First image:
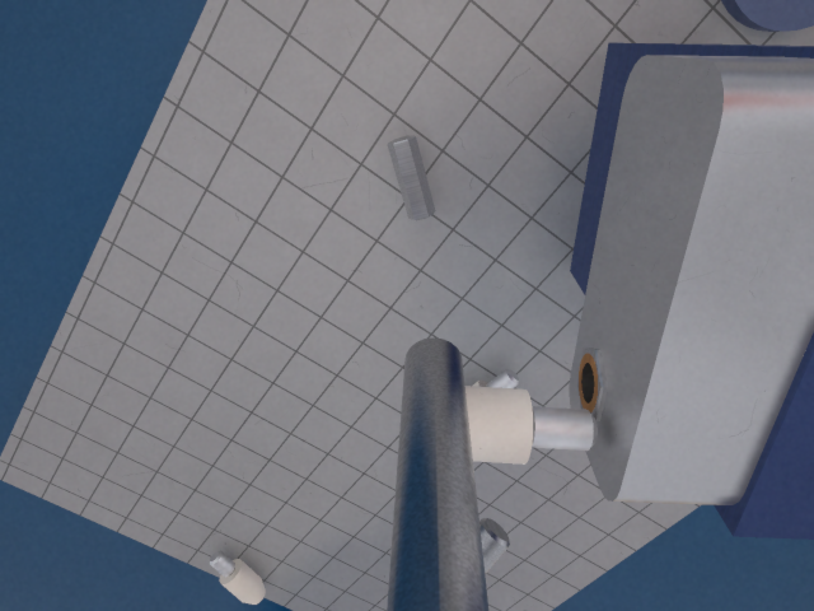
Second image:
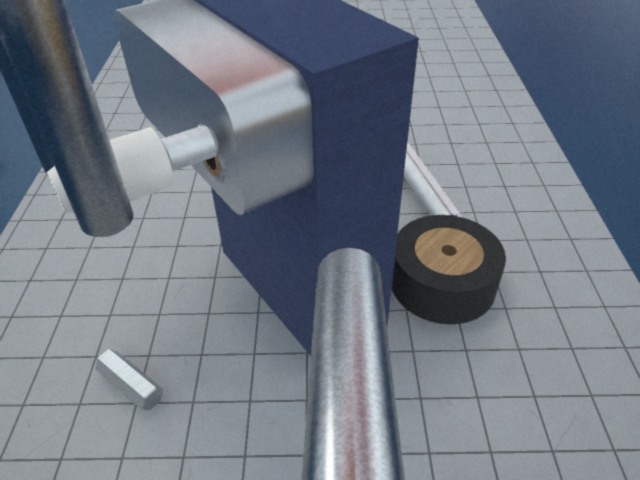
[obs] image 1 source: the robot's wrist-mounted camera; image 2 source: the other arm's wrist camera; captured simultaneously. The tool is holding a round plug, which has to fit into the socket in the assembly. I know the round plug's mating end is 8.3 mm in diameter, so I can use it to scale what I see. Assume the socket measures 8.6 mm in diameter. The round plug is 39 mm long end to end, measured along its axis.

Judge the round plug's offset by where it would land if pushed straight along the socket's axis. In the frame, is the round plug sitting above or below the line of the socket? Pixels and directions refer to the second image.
Above

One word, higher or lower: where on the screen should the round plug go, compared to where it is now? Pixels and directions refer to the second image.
lower

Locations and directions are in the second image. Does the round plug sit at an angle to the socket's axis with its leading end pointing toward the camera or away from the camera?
Toward

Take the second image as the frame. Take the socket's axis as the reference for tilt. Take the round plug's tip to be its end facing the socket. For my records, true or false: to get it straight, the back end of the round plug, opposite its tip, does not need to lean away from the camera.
True

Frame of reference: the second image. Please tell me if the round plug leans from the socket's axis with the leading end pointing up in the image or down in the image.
Down

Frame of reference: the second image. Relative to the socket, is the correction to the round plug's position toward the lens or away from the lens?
Away from the lens

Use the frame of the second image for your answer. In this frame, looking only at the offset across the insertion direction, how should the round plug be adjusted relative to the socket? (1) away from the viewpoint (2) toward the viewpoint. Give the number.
1
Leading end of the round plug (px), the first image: [592, 430]
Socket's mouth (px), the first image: [587, 382]
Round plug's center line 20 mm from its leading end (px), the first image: [494, 424]
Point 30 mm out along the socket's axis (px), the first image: [447, 378]
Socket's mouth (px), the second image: [208, 155]
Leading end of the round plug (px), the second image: [213, 139]
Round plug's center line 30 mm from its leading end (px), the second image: [95, 179]
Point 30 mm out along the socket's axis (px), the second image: [100, 196]
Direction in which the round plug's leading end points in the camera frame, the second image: [0.84, -0.38, 0.39]
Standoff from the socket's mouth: 0.3 mm
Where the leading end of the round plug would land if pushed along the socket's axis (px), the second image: [214, 139]
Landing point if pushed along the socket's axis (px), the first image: [593, 430]
